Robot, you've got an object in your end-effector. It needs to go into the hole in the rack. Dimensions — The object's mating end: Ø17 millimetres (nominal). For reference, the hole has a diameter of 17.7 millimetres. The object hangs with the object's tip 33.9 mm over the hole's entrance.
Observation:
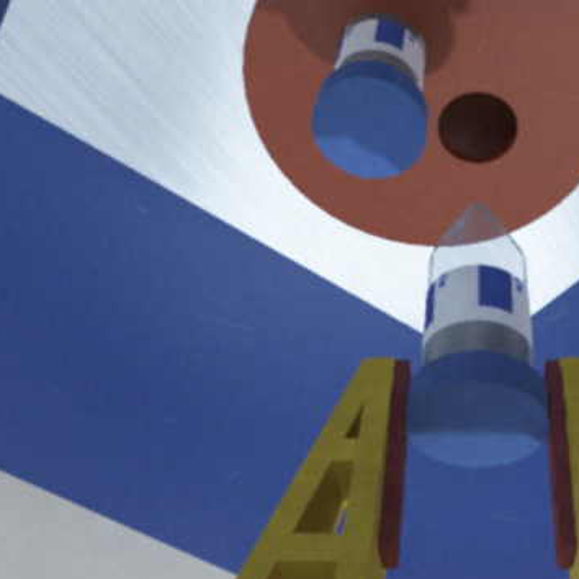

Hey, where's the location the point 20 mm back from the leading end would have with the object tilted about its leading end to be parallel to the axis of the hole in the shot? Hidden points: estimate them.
(477, 286)
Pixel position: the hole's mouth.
(477, 129)
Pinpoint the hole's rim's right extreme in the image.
(518, 129)
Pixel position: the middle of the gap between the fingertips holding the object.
(477, 371)
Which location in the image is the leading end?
(477, 211)
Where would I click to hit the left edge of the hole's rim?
(437, 129)
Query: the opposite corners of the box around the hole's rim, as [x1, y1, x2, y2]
[437, 91, 517, 163]
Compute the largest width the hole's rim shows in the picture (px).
81 px
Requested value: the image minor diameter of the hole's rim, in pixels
71 px
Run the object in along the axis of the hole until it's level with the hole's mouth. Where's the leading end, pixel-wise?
(477, 113)
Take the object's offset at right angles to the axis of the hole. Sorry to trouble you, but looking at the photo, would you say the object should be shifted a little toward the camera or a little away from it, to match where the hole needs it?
away
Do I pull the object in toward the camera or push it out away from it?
Push it out away from the camera, 4 mm.
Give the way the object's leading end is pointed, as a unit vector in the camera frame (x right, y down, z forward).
[0.00, -0.75, 0.66]
